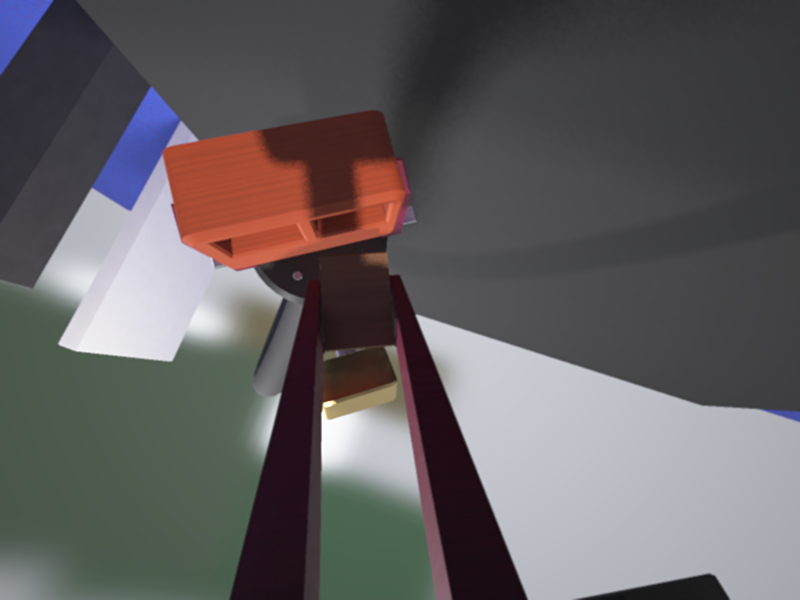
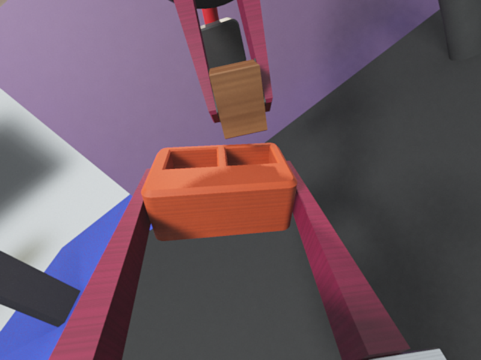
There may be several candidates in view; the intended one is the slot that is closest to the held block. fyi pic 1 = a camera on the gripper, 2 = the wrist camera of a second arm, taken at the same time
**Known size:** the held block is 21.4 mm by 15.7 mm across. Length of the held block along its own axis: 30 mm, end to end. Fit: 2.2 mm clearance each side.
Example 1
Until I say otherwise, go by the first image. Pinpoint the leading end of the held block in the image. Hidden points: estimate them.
(353, 258)
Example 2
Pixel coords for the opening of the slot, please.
(352, 222)
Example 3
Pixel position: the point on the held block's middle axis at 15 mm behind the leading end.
(357, 302)
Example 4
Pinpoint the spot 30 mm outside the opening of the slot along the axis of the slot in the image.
(374, 305)
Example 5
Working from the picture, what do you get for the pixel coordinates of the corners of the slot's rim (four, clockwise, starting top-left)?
(312, 221), (390, 204), (386, 222), (319, 238)
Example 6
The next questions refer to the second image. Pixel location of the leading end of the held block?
(244, 129)
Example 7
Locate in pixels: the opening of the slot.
(250, 154)
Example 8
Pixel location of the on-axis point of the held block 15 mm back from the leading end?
(239, 100)
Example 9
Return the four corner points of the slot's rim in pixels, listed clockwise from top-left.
(225, 147), (269, 145), (278, 162), (227, 165)
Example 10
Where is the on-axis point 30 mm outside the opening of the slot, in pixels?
(251, 97)
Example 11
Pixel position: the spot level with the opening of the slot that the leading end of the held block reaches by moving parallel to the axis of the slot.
(244, 151)
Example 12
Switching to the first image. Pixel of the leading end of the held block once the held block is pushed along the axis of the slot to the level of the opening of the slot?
(344, 221)
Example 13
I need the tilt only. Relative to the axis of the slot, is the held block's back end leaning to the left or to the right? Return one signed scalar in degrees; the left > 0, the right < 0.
10
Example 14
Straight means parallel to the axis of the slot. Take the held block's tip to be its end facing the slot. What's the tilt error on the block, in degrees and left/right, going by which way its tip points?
10° right
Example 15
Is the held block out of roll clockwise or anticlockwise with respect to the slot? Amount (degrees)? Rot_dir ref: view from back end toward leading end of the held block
0°
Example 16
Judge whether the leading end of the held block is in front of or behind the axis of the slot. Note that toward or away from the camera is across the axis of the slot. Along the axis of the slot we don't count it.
In front
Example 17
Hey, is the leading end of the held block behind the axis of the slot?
No
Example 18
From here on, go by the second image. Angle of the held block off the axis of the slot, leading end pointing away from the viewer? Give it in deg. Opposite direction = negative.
2
